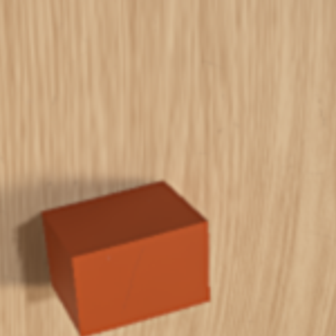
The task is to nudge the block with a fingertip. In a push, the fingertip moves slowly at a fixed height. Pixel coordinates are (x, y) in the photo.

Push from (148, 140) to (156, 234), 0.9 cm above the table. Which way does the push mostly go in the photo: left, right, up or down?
down

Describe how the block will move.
It slides, and turns clockwise by about 35° (seen from above).
